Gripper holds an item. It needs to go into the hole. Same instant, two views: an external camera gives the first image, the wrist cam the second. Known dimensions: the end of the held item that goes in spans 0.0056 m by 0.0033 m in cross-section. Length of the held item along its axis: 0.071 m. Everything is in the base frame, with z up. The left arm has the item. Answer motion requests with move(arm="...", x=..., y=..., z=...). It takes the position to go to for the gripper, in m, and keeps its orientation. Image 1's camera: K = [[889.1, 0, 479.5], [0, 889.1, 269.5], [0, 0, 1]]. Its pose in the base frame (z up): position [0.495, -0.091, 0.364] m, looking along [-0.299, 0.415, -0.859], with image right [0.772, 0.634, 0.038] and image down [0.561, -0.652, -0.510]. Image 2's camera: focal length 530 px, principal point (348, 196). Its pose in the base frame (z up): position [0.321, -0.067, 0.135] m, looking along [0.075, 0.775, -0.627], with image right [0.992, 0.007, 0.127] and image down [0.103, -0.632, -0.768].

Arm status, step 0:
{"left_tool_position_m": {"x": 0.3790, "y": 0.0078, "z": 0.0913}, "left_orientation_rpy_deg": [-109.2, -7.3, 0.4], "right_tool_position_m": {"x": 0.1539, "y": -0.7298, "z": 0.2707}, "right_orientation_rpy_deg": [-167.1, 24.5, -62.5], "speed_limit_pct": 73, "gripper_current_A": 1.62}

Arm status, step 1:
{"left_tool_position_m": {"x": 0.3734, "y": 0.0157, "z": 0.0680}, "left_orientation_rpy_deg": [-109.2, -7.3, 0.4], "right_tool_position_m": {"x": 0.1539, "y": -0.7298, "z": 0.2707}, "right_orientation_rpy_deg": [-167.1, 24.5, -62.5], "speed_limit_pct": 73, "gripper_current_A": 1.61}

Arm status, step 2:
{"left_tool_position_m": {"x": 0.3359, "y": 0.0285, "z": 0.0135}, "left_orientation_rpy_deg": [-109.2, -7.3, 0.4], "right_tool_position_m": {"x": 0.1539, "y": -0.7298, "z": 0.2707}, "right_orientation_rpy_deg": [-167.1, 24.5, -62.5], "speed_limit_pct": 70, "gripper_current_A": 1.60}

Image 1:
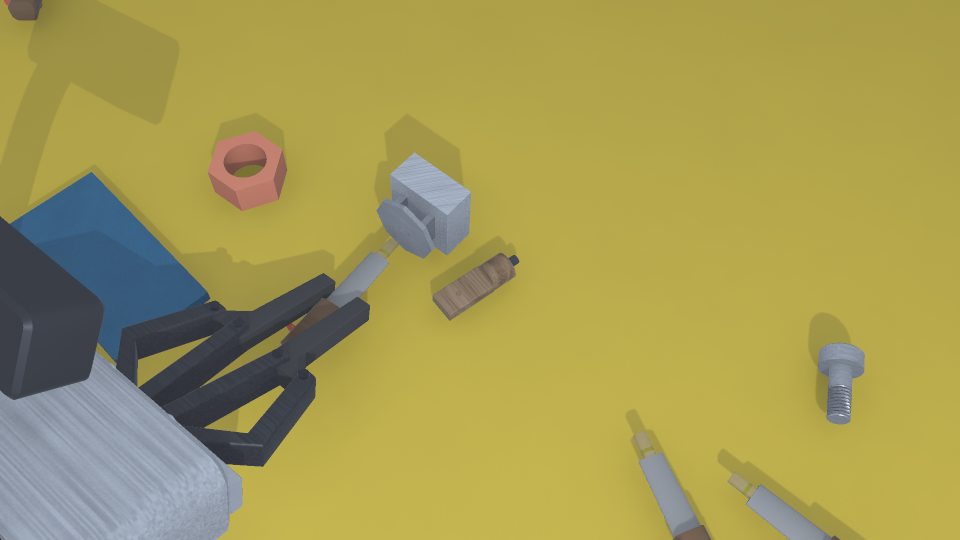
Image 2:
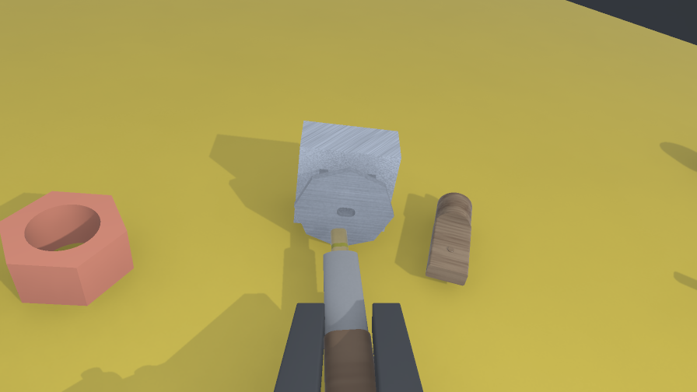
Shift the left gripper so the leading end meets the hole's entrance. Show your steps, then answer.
Now at {"x": 0.3359, "y": 0.0285, "z": 0.0135}
Move by {"x": 0.0019, "y": 0.0052, "z": 0.0044}
x: 0.3359 + 0.0019 = 0.3378
y: 0.0285 + 0.0052 = 0.0337
z: 0.0135 + 0.0044 = 0.0179
=> move(arm="left", x=0.3378, y=0.0337, z=0.0179)
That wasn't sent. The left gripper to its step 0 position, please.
move(arm="left", x=0.3790, y=0.0078, z=0.0913)
